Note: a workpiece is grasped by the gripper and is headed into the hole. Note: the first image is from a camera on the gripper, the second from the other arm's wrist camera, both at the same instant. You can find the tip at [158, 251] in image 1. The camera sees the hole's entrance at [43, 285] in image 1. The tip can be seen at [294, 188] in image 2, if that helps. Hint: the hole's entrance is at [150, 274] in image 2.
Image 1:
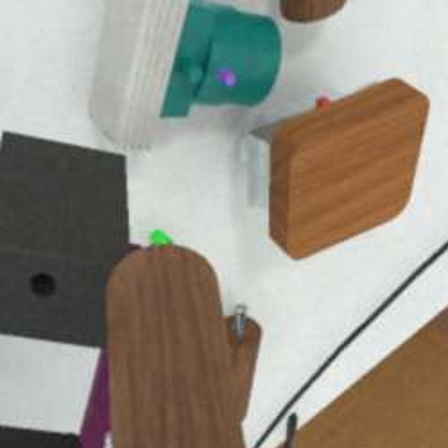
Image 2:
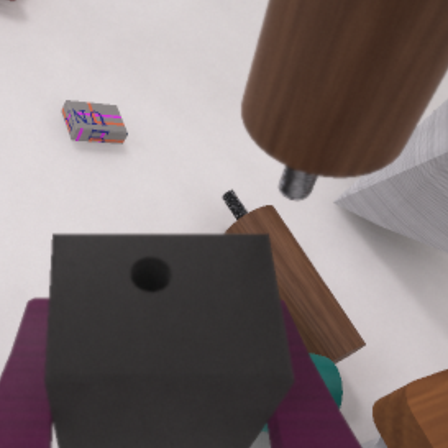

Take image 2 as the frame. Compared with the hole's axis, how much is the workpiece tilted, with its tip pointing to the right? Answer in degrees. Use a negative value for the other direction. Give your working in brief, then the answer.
Tip at [294, 188]
30 mm back along its center line: [353, 40]
If it were straight, that would be at [353, 40]
The difference has a component of 0.0 px to the left
At about 7.61 px/mm, that's 0.0 / 7.61 = 0.0 mm
Its back end leans asin(0.0 / 30) = 0° that way
Answer: 0
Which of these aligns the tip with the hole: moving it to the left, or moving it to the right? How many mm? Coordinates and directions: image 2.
Left, 19.6 mm
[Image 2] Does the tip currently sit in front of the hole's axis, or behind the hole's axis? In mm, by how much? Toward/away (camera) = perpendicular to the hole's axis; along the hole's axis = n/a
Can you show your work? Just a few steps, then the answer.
Image 2: tip at [294, 188], hole at [150, 274]
Image 1: tip at [158, 251], hole at [43, 285]
Let g be the gap along the axis, d the offset away from image 2's camera, and s the offset to the right in image 2
s ≈ 19.6 mm
In image 2 it looks 18.1 mm out along the axis: 0.55 g + 0.82 d - 0.14 s = 18.1
In image 1 it looks -11.5 mm out along the axis: 0.59 g - 0.76 d + 0.28 s = -11.5
Solving: g = 2.1 mm, d = 24.0 mm
Answer: Behind, 24.0 mm
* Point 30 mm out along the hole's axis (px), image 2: [167, 142]
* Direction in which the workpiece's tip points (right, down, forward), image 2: [0.00, 0.51, 0.86]
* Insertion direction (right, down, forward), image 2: [0.00, 0.51, 0.86]
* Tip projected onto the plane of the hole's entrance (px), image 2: [290, 197]
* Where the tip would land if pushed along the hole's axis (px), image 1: [157, 246]
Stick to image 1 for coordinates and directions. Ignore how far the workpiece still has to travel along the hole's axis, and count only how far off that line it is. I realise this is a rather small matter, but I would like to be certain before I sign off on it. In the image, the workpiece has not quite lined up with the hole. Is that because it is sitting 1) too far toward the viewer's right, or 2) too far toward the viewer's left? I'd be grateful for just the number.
1
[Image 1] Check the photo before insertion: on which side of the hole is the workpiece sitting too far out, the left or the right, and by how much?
The right, 28.7 mm
